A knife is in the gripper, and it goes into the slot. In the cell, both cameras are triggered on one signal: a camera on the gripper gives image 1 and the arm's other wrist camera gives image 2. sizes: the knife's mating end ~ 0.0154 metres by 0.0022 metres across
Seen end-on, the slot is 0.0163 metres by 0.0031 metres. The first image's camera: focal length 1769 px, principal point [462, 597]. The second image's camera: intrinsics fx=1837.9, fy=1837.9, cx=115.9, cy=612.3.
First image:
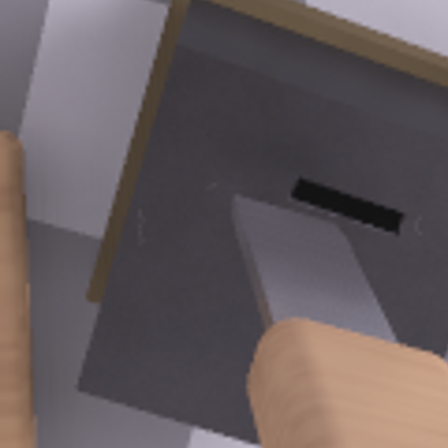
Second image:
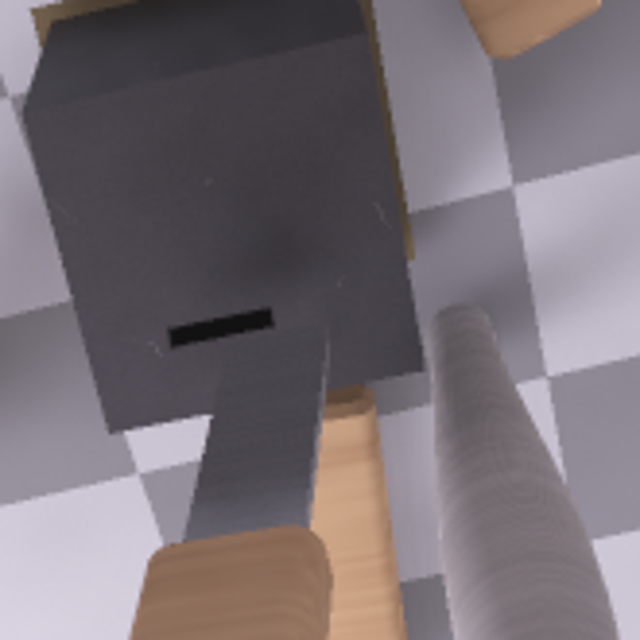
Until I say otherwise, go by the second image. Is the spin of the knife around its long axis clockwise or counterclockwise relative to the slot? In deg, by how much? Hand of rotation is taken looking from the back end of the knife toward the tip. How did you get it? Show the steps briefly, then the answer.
Across its tip, its midline runs from [233, 342] to [329, 324]
Matched to the slot, that would run from [233, 341] to [329, 325]
So it's rolled about 1° counterclockwise
So: Counterclockwise, 1 degree
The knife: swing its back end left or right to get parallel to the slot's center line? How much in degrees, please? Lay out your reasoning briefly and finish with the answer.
Tip at [280, 333]
50 mm back along its center line: [253, 495]
If it were straight, that would be at [291, 487]
The difference has a component of 38.9 px left
At about 7.93 px/mm, that's 38.9 / 7.93 = 4.9 mm
Its back end leans asin(4.9 / 50) = 6° that way, so its tip points right
So: Right, 6 degrees
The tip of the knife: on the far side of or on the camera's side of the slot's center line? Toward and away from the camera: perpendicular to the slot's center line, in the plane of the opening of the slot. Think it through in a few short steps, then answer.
The second image: tip at [280, 333], slot at [220, 328]
The first image: tip at [283, 212], slot at [348, 207]
Let g be the gap along the axis, d the offset away from the second image's camera, and s the offset to the right in the second image
s ≈ 9.1 mm
In the second image it looks 0.8 mm out along the axis: 0.38 g + 0.92 d - 0.04 s = 0.8
In the first image it looks -0.8 mm out along the axis: 0.23 g - 0.76 d - 0.6 s = -0.8
Solving: g = 10.3 mm, d = -3.0 mm
So: Camera's side
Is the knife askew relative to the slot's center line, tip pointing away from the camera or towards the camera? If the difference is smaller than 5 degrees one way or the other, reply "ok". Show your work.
If it were straight, the knife would be seen about 23° from end-on
It's seen about 24° from end-on
Its back end leans 24 - 23 = 1° away from the camera, so its tip points towards the camera
So: ok
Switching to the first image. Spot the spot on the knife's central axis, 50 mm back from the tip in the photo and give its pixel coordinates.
[328, 326]
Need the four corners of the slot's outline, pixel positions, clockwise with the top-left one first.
[298, 178], [403, 215], [396, 235], [291, 199]
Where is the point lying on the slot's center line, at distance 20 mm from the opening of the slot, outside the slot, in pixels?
[354, 241]
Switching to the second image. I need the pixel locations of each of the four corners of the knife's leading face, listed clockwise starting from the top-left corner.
[232, 339], [328, 321], [329, 328], [234, 346]
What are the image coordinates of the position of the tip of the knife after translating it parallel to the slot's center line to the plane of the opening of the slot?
[279, 307]
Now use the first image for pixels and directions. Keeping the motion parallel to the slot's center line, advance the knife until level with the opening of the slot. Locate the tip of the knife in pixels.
[282, 195]
